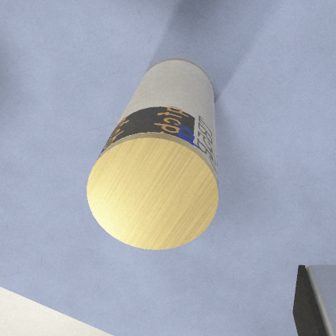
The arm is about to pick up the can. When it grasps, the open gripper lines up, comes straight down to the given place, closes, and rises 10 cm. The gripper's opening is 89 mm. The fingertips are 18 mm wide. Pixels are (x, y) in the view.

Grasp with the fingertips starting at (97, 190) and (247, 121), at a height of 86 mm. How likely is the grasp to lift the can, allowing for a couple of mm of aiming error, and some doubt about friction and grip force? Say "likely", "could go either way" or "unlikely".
likely
